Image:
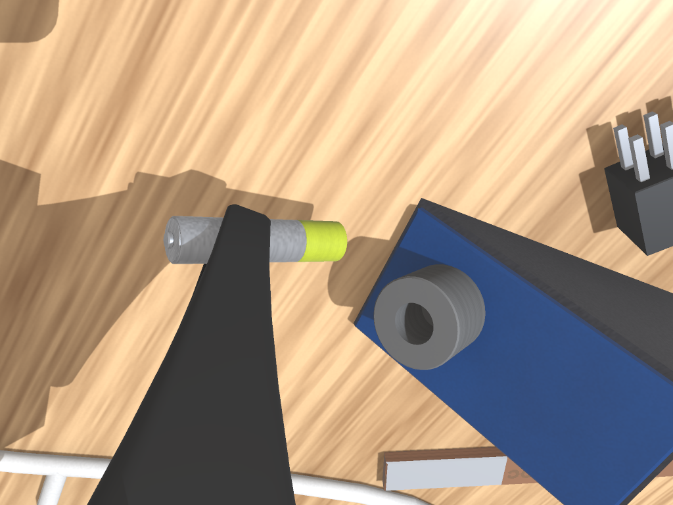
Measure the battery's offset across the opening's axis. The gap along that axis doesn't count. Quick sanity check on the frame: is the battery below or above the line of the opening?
Above
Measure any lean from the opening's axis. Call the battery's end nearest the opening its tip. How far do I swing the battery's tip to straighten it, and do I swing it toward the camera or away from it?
14.9°, away from the camera
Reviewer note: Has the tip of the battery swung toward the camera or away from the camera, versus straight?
The tip has swung 14.9° toward the camera.
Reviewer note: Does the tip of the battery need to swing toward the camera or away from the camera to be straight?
The tip needs to swing 14.9° away from the camera.
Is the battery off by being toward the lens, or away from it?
Away from the lens, 10.1 mm.
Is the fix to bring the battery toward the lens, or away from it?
Toward the lens, 10.1 mm.
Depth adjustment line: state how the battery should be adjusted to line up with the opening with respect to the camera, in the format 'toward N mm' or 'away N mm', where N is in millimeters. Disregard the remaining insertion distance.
toward 10.1 mm
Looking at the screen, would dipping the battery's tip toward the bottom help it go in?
No
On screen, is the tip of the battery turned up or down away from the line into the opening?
down
